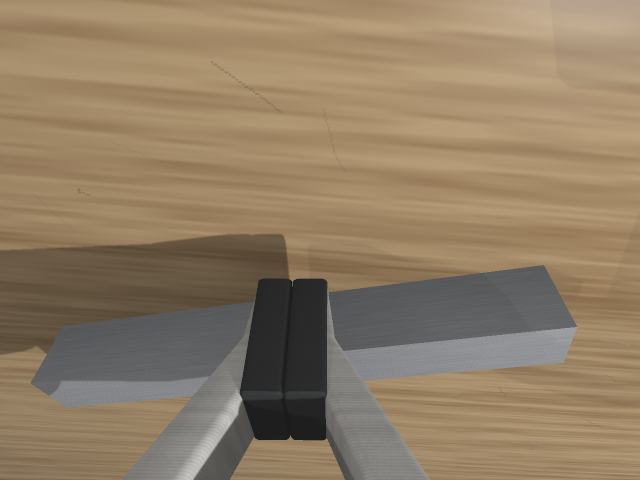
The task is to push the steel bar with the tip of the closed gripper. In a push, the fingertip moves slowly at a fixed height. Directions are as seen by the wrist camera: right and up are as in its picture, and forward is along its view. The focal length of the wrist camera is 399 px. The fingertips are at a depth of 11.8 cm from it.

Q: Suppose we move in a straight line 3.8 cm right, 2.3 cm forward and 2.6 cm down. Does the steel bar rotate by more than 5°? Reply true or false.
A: true

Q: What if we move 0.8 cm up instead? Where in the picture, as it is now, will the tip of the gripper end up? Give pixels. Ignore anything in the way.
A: (295, 279)

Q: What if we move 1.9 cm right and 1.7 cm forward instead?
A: (355, 298)

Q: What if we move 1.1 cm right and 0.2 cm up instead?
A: (332, 301)

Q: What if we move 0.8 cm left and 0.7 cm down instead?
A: (269, 332)

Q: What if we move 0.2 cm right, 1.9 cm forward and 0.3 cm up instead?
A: (304, 288)
